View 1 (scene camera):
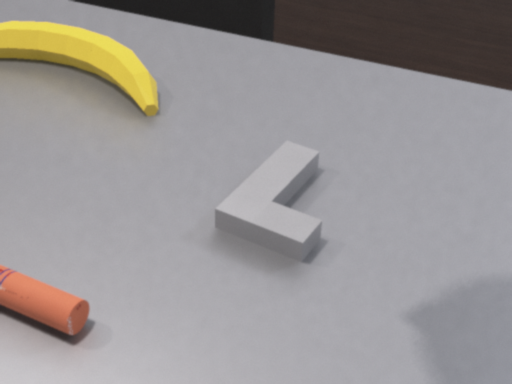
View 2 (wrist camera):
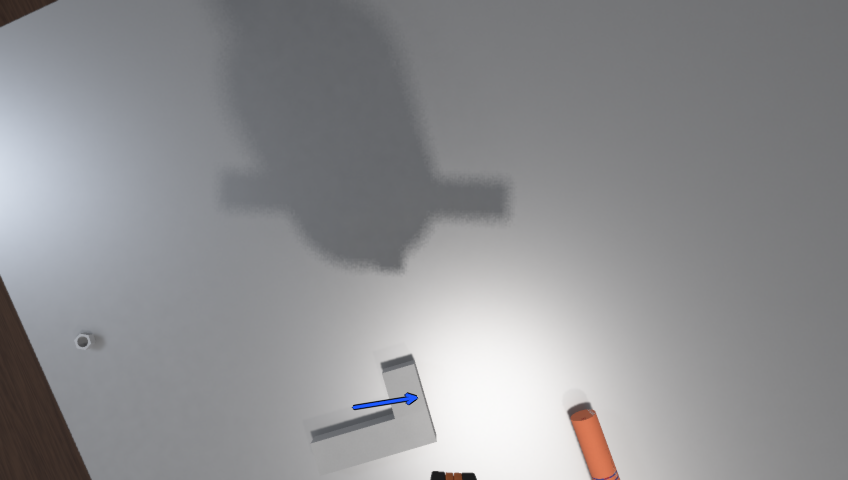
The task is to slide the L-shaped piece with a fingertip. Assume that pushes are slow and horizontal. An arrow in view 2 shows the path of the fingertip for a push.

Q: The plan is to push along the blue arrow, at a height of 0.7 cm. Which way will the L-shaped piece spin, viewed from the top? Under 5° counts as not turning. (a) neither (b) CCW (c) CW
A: c
